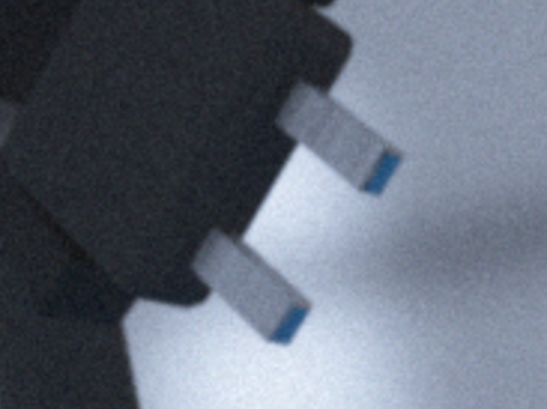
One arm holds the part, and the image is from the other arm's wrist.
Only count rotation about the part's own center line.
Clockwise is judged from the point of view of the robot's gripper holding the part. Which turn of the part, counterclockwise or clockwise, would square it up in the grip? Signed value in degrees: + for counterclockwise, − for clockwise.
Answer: -3
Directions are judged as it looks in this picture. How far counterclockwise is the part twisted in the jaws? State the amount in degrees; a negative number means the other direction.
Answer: -3
